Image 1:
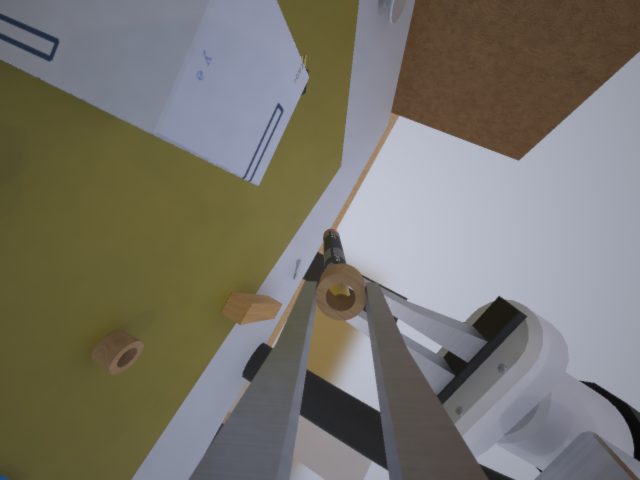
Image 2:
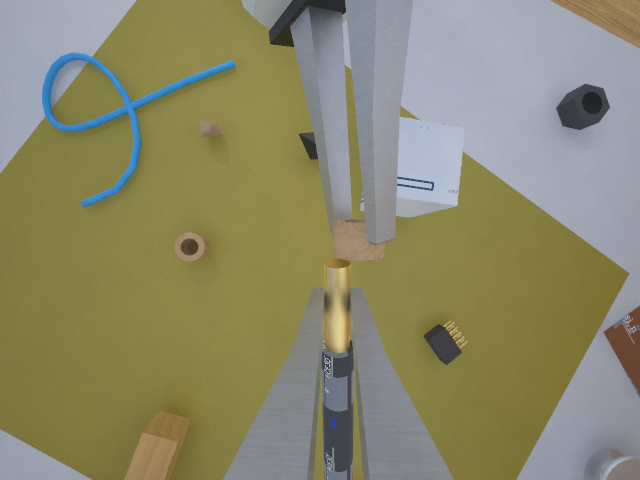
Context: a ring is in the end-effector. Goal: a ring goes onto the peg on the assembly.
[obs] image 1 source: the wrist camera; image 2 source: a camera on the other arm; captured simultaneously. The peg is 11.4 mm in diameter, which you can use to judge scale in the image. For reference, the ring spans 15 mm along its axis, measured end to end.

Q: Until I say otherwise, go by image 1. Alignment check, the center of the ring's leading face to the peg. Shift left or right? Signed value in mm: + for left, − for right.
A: 2.0

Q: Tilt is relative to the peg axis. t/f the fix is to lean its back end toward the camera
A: false

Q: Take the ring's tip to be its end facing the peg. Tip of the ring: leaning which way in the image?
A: Right

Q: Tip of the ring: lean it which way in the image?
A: Left

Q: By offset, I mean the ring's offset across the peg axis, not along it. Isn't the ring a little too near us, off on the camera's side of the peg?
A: Yes

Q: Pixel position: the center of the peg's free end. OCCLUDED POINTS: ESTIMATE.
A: x=340, y=304

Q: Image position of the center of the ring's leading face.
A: x=341, y=284

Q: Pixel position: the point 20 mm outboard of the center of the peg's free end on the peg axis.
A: x=343, y=326

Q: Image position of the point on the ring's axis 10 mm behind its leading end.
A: x=341, y=292

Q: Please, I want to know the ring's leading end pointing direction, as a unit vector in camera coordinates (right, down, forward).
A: [0.11, -0.20, 0.97]

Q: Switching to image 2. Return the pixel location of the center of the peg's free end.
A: x=337, y=263

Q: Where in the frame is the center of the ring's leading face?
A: x=358, y=255

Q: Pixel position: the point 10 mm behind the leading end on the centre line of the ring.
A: x=358, y=232

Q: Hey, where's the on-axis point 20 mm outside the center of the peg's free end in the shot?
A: x=336, y=217

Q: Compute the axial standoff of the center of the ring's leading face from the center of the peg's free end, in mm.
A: 1.4

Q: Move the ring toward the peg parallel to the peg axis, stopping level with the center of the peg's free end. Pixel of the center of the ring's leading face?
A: x=358, y=258

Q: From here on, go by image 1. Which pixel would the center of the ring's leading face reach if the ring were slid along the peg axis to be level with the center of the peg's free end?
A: x=341, y=283

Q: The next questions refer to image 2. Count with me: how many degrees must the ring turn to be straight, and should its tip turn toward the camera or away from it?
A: 7.1 degrees, away from the camera.

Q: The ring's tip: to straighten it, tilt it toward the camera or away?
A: Away, by 7.1°.
